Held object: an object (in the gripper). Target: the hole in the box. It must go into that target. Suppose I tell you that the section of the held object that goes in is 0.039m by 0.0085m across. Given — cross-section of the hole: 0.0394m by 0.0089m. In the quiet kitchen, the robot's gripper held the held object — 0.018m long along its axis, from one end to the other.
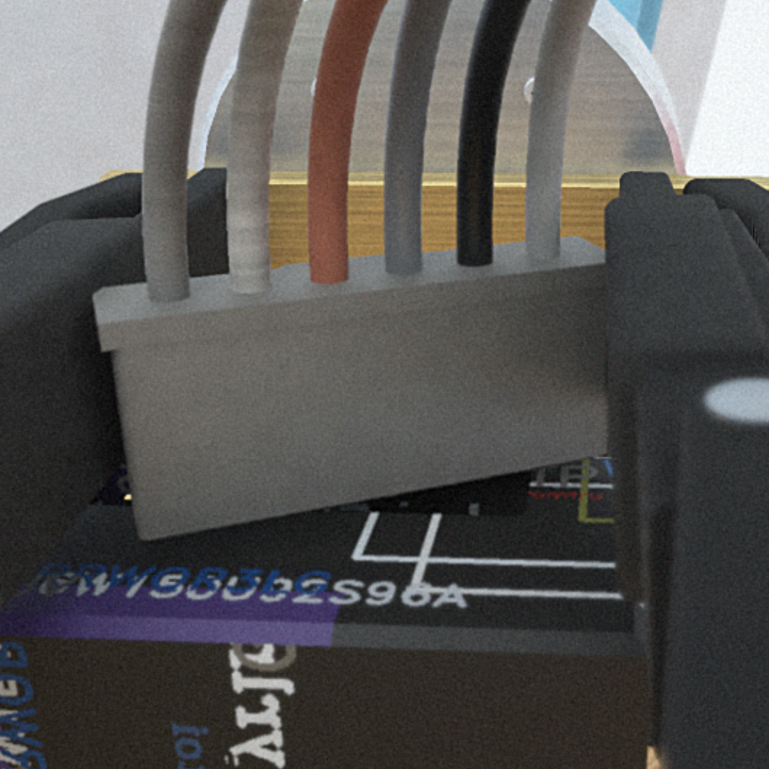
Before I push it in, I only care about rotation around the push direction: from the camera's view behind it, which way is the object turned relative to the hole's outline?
Counterclockwise
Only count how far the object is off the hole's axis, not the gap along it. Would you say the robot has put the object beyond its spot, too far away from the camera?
No
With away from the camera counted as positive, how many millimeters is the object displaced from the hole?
-3 mm
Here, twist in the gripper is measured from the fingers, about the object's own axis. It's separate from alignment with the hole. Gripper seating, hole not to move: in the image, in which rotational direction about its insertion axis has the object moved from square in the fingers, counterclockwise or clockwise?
Counterclockwise
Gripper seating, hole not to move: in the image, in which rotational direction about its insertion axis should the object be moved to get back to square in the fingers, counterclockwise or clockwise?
Clockwise
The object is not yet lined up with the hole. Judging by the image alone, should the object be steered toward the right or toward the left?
Toward the left
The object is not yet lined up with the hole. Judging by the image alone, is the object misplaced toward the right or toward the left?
Toward the right
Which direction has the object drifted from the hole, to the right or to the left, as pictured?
It has drifted to the right.
